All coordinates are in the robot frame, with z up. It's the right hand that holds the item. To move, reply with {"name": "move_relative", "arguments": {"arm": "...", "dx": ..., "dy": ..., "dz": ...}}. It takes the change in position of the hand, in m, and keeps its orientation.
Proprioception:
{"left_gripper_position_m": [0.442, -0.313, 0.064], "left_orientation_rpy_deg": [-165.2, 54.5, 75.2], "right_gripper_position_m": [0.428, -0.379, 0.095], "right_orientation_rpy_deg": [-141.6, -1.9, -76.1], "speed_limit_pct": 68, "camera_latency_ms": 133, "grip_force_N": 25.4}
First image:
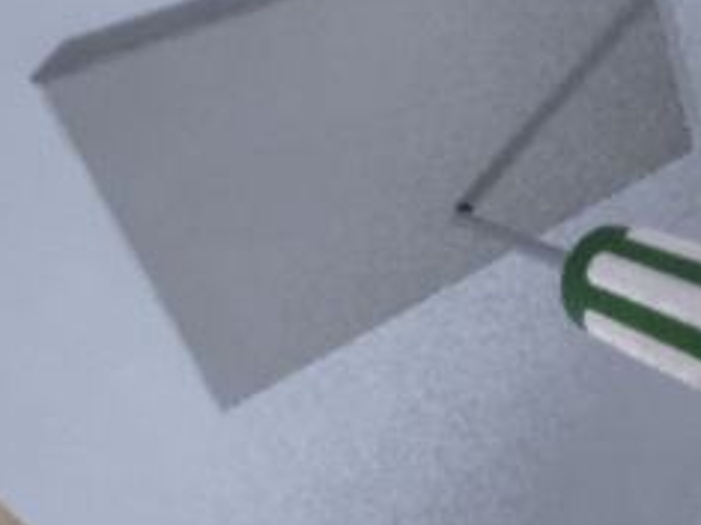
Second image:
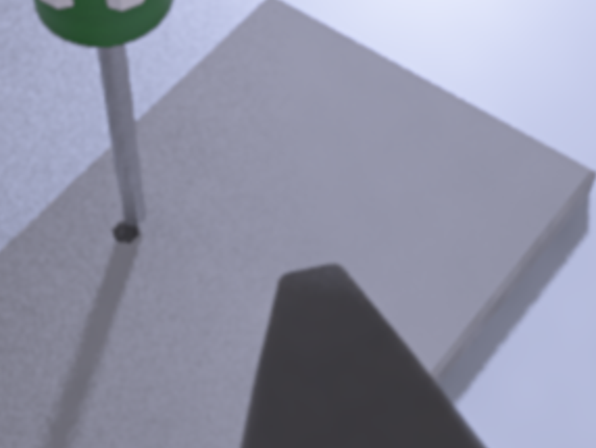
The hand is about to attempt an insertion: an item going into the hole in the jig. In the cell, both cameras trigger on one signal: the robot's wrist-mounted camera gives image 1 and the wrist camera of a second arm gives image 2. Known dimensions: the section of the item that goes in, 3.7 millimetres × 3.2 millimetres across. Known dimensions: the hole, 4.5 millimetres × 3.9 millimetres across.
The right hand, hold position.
{"name": "move_relative", "arguments": {"arm": "right", "dx": 0.000, "dy": 0.000, "dz": 0.000}}
